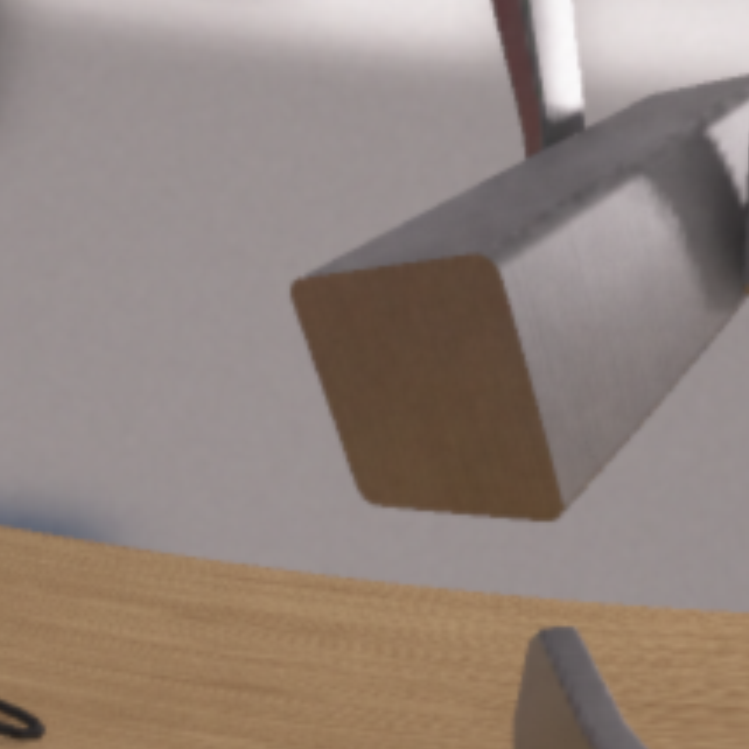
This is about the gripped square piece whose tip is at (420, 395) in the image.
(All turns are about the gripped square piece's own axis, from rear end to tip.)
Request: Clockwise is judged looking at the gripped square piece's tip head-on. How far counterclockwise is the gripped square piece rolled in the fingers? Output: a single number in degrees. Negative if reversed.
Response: 12

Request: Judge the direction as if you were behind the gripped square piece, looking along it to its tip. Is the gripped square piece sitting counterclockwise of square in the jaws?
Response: no

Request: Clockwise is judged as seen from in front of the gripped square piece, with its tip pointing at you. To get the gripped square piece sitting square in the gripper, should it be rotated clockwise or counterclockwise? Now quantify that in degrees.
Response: clockwise, 12 degrees

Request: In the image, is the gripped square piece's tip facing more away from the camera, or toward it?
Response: toward

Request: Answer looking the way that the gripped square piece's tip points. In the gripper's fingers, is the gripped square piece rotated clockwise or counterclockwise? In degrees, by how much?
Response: clockwise, 12 degrees
